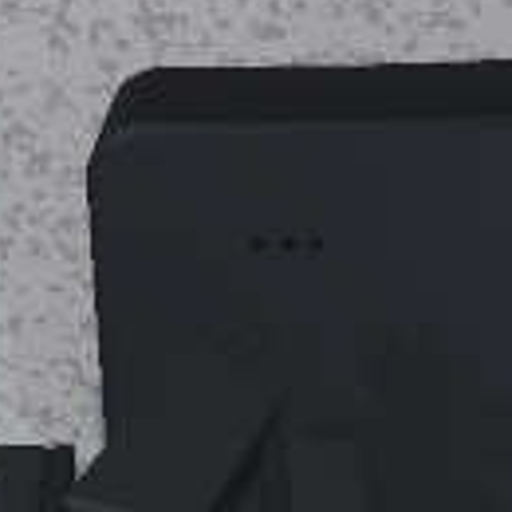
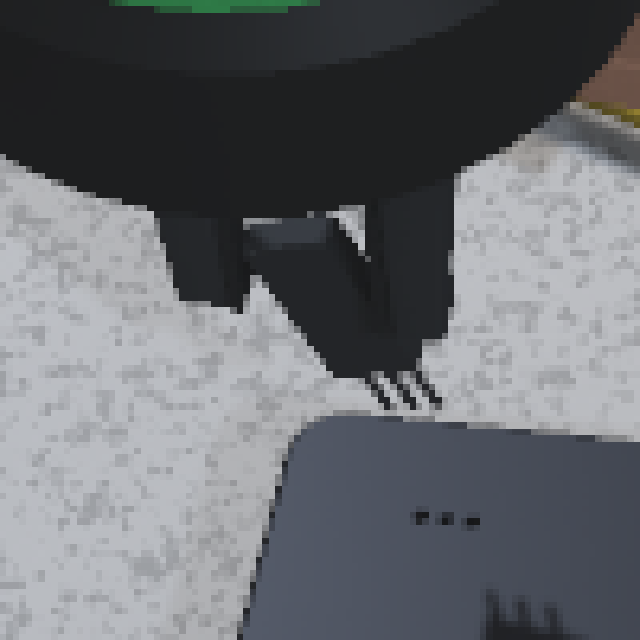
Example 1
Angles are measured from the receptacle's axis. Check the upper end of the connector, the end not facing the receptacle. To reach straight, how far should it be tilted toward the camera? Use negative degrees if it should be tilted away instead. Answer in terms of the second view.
8°
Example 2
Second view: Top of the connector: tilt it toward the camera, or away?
Toward
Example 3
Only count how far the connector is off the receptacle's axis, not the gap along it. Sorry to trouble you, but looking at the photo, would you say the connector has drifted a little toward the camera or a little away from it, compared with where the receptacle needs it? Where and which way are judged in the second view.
away
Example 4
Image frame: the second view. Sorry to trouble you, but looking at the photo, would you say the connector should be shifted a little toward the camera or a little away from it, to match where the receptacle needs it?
toward
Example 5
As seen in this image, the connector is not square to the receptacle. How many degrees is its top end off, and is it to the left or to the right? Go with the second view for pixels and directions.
15 degrees, to the left
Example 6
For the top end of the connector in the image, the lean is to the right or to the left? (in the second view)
left
